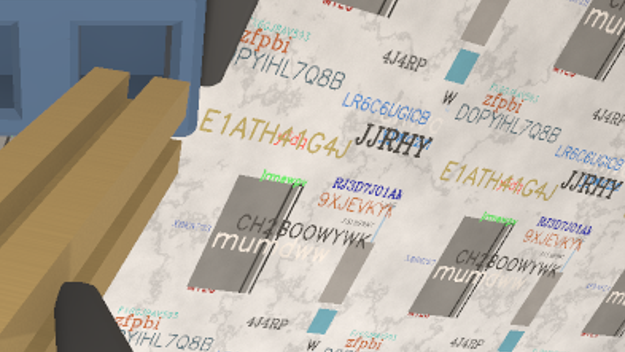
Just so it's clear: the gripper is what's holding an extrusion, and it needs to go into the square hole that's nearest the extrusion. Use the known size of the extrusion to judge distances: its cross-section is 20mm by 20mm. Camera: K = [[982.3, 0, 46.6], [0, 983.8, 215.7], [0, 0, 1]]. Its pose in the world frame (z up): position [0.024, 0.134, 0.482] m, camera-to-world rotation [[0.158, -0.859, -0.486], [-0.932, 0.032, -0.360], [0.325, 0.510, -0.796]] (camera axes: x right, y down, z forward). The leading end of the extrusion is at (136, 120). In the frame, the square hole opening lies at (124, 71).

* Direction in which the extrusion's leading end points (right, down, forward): [0.32, -0.37, 0.87]

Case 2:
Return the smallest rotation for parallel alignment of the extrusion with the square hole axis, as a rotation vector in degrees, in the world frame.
[18, -7, 4]

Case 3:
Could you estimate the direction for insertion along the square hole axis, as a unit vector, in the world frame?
[0.08, -0.36, -0.93]
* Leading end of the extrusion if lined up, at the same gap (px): (126, 119)

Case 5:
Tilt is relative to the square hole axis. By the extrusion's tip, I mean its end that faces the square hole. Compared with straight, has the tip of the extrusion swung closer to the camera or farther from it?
farther

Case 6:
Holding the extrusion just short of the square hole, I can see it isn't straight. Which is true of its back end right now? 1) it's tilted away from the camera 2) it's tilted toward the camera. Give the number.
2

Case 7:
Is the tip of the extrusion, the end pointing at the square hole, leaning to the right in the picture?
Yes

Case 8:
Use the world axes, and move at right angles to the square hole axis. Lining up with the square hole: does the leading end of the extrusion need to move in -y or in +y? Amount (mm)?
+y, 2.0 mm

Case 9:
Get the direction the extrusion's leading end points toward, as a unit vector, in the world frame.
[-0.05, -0.62, -0.78]

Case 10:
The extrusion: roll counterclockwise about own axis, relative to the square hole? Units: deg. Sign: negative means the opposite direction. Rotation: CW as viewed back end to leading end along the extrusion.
-3

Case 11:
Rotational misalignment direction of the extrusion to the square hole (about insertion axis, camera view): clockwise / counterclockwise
clockwise
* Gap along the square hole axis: 22.8 mm
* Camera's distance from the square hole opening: 22.7 cm
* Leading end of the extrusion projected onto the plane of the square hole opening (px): (133, 73)

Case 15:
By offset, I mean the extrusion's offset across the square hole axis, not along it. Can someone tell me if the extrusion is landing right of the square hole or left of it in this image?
It's landing right of it.
